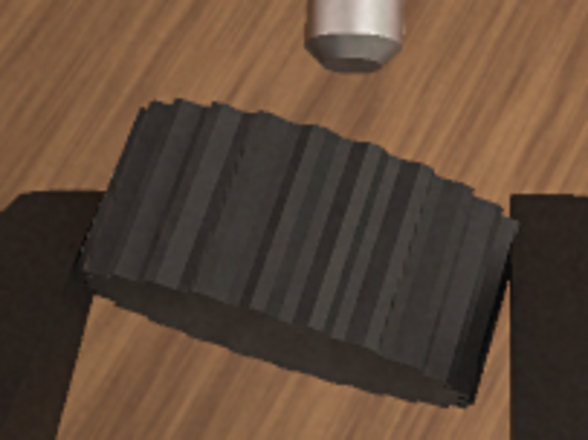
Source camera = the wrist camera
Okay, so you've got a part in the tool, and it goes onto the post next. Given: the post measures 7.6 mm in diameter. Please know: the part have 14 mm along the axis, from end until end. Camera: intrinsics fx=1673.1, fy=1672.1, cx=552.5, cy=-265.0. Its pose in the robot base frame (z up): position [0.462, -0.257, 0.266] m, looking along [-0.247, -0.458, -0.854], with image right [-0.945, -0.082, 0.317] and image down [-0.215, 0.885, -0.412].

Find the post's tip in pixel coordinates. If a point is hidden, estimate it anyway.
x=352, y=66

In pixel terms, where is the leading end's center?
x=329, y=177

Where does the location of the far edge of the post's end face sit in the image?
x=351, y=74

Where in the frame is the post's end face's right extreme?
x=382, y=67

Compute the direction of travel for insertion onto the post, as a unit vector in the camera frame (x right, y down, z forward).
[0.00, -0.89, 0.45]

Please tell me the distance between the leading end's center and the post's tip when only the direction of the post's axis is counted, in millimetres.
4.8 mm

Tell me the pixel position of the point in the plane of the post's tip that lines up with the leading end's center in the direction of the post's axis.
x=333, y=121

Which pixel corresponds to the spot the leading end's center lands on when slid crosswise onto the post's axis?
x=348, y=128

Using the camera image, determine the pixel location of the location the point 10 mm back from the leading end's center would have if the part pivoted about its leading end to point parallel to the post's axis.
x=322, y=300

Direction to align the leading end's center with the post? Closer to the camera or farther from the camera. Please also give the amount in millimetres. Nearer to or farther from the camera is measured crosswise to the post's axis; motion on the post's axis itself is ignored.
Closer, 17.6 mm

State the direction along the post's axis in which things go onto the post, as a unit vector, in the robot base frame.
[0.08, -1.00, -0.02]

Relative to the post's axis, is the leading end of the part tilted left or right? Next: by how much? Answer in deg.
Right, 15.8°

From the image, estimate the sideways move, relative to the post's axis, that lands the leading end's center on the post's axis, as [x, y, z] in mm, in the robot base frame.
[2.2, -0.1, 17.6]

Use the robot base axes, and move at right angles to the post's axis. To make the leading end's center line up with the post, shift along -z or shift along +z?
+z

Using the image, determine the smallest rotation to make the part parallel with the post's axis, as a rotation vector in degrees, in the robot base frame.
[3, 0, 16]
